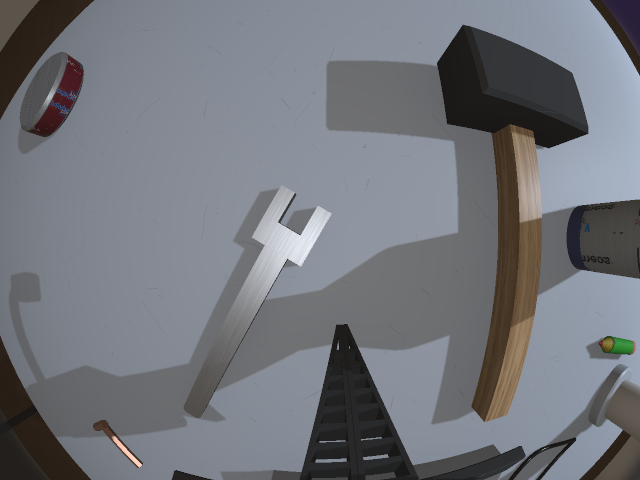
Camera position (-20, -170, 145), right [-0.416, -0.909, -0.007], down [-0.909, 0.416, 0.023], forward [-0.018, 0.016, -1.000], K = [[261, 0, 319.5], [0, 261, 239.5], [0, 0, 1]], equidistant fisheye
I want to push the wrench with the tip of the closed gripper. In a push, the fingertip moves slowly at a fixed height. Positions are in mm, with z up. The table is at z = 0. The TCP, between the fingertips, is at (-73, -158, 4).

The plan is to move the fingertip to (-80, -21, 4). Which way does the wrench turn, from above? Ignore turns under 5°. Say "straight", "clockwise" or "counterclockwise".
clockwise

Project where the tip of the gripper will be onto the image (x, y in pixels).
(169, 395)

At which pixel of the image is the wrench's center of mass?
(241, 316)

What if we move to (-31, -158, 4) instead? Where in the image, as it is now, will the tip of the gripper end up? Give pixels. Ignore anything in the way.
(311, 261)

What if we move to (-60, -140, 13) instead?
(300, 325)

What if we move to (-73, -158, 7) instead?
(342, 328)

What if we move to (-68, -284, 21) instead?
(526, 228)

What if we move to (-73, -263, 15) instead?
(500, 249)
